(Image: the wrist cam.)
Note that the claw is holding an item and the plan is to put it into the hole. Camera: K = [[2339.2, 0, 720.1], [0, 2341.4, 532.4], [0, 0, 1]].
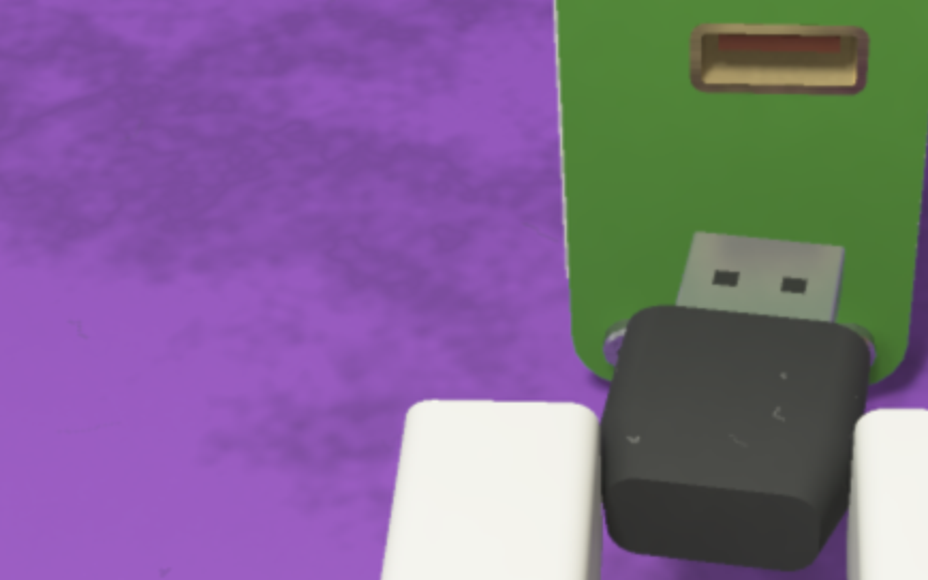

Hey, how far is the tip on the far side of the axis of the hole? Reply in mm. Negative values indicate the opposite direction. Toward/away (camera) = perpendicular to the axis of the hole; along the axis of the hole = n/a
11.0

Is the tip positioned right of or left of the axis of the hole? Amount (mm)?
left, 0.8 mm

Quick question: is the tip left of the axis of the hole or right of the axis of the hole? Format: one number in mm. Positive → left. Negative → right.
0.8

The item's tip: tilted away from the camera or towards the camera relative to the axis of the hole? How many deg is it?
away, 3°

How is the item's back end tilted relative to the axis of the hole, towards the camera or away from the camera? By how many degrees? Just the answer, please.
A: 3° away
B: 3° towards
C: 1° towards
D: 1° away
B

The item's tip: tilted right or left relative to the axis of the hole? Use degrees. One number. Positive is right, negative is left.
7

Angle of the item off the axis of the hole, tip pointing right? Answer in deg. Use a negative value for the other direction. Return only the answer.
7

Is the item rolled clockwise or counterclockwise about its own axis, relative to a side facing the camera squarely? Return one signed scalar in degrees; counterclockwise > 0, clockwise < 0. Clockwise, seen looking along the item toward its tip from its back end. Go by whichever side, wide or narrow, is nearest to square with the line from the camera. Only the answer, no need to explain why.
8

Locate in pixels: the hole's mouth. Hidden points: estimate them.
(779, 59)

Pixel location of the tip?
(768, 260)

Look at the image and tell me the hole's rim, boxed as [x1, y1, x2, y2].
[701, 32, 858, 86]

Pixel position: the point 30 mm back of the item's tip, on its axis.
(713, 520)

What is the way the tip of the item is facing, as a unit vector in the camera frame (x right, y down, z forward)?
[0.14, -0.69, 0.71]

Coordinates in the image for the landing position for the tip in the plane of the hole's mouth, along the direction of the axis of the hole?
(768, 170)

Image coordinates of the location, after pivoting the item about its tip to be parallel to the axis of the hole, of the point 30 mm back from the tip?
(767, 537)
